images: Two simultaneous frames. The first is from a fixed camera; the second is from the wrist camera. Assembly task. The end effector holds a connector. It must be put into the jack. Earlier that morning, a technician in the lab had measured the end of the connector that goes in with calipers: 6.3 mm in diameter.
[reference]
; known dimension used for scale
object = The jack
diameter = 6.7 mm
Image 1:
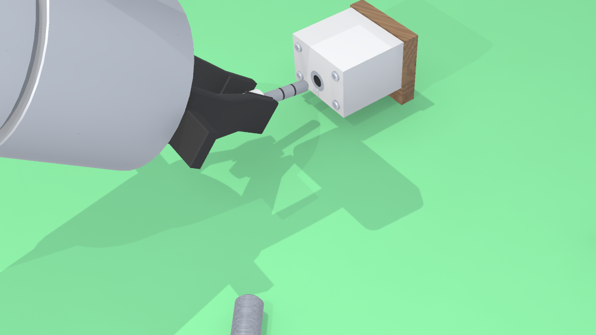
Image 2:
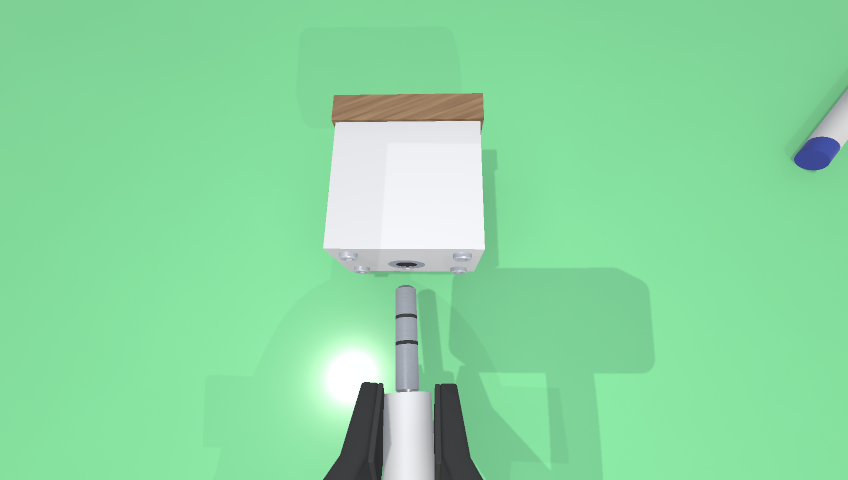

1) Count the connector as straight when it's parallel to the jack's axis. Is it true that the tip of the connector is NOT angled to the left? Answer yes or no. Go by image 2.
no
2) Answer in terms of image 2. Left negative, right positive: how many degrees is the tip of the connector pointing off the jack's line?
-2.5°
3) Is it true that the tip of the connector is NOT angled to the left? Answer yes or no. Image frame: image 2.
no
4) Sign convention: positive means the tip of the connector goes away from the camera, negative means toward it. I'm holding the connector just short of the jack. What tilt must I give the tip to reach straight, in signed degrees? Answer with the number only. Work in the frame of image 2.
-10.8
